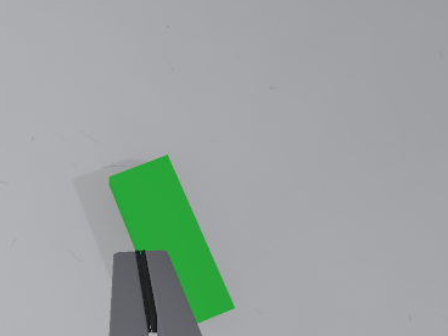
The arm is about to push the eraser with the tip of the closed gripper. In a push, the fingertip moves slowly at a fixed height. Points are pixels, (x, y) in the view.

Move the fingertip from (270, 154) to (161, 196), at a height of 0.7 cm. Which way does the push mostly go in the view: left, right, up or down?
left

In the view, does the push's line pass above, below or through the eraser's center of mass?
Above it

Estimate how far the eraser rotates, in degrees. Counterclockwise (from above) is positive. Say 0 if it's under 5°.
24
